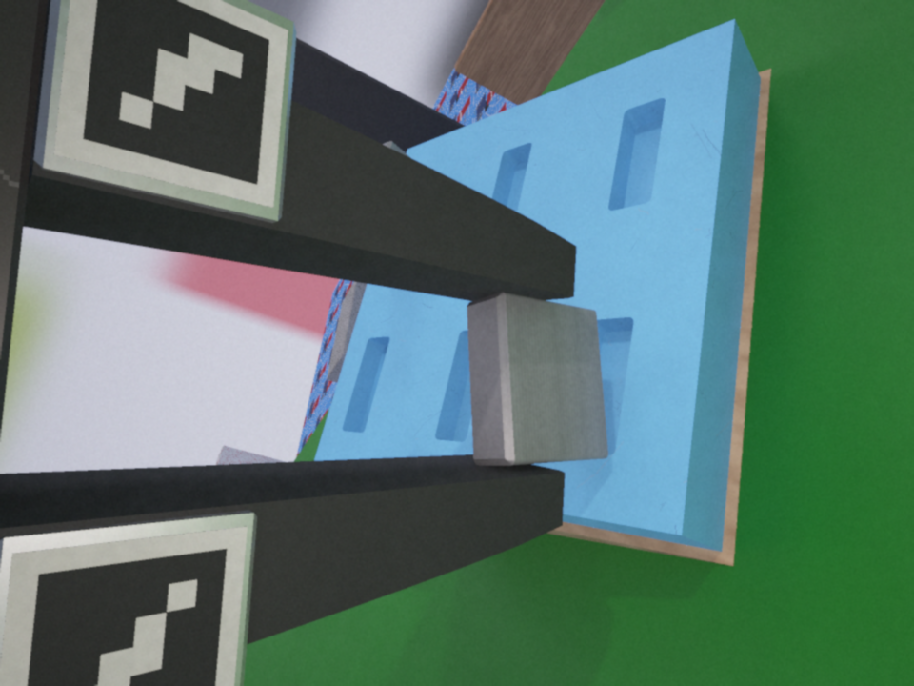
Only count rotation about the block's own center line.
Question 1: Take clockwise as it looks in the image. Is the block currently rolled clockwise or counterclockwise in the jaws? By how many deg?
9° counterclockwise
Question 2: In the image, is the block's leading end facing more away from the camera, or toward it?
Away
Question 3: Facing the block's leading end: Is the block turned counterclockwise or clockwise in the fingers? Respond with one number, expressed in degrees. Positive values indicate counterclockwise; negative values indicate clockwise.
-9
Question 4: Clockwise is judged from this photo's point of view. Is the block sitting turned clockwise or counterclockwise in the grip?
Counterclockwise
